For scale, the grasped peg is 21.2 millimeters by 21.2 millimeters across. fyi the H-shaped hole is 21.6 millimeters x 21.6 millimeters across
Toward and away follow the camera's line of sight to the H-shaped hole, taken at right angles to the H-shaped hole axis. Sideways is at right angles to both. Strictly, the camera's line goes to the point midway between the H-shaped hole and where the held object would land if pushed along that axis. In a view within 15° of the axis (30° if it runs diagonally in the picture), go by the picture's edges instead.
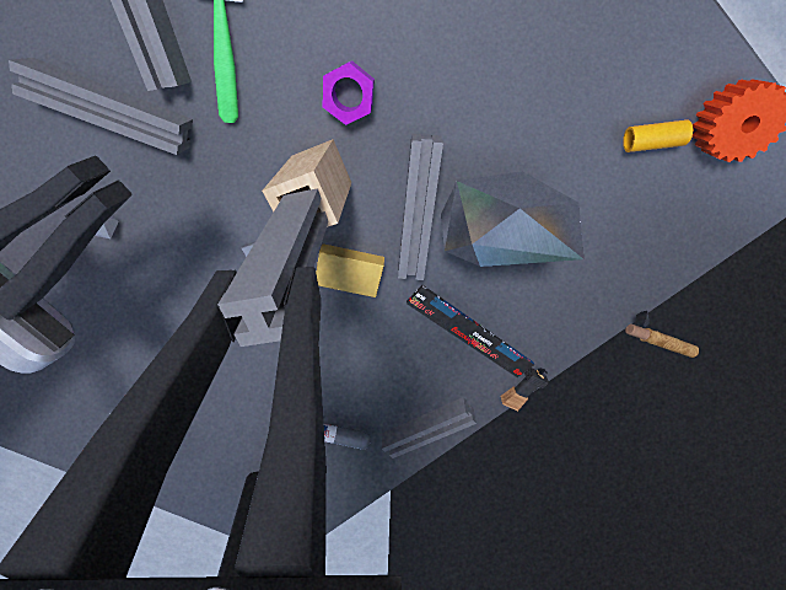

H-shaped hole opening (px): [300, 207]
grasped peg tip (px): [306, 208]
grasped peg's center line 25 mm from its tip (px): [298, 226]
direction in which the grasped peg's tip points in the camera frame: [0.03, -0.57, 0.82]
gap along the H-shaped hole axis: 4.6 mm
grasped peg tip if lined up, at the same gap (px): [299, 210]
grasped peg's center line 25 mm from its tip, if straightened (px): [297, 225]
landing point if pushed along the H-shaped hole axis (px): [308, 205]

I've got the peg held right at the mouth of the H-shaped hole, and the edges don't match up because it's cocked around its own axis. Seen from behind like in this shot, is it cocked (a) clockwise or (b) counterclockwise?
a

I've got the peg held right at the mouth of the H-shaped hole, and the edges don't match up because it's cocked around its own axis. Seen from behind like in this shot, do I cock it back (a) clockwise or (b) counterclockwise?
b

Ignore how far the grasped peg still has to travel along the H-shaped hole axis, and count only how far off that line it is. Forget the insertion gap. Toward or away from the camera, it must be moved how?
Away from the camera

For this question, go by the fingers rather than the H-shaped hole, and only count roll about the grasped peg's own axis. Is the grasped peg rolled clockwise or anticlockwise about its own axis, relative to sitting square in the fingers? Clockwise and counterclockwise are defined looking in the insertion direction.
anticlockwise

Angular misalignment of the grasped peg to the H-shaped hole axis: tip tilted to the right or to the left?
left

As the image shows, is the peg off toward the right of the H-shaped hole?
Yes

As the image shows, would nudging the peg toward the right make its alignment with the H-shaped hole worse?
Yes

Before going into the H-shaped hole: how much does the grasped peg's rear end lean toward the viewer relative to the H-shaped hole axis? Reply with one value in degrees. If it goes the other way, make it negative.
0
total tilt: 2 deg
